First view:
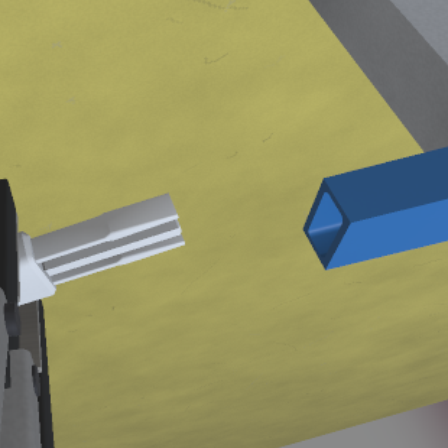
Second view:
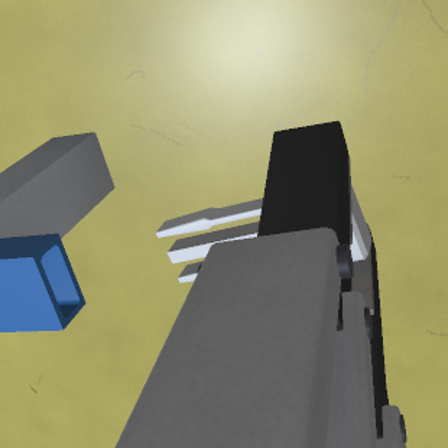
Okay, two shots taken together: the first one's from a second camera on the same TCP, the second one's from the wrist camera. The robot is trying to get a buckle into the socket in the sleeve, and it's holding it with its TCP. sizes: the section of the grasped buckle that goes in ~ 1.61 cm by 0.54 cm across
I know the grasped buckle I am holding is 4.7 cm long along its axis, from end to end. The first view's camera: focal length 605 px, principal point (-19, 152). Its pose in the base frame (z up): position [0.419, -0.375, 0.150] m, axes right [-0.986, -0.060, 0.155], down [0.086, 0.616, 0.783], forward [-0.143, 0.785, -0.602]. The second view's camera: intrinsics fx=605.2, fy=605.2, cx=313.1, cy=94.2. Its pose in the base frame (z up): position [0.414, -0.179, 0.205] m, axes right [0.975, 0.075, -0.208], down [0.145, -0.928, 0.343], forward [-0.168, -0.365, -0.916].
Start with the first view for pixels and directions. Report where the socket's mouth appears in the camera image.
(324, 226)
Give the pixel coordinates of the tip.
(177, 219)
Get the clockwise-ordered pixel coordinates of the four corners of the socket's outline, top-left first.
(325, 189), (344, 219), (323, 260), (307, 232)
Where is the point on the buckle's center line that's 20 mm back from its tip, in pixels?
(85, 249)
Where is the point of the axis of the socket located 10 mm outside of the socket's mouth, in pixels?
(272, 239)
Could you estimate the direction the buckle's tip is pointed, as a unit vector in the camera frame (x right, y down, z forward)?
[0.92, -0.34, -0.20]
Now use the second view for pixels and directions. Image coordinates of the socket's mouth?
(61, 281)
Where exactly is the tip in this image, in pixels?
(172, 251)
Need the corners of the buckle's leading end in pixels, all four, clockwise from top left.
(165, 220), (189, 269), (180, 283), (155, 232)
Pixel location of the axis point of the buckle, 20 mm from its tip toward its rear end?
(245, 236)
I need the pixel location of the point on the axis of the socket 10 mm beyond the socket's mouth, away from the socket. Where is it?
(96, 279)
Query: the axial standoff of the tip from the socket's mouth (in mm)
26 mm
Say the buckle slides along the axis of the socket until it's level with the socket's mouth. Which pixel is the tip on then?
(82, 258)
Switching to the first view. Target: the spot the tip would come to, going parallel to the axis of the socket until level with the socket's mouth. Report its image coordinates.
(301, 187)
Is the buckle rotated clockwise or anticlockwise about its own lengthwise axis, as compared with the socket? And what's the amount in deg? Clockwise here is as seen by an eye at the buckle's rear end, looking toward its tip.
clockwise, 0.1°
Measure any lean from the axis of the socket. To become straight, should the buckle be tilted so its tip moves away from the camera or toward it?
It should be tilted so its tip moves away from the camera.
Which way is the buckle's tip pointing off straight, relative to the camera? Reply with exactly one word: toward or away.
toward
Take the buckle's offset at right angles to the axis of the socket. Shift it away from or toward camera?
Toward
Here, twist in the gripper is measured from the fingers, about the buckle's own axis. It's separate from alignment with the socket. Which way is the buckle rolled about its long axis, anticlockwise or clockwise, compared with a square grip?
clockwise
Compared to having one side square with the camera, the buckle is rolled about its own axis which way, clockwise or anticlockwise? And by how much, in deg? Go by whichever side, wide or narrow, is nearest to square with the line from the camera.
anticlockwise, 26.0°
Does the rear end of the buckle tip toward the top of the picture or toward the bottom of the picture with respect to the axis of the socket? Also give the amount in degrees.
down, 3.5°
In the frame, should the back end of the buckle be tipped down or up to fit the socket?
up
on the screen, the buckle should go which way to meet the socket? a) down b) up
a
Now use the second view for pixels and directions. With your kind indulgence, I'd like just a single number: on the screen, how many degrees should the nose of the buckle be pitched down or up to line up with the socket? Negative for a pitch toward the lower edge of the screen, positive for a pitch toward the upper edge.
+6.7°
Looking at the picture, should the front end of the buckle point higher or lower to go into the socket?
higher
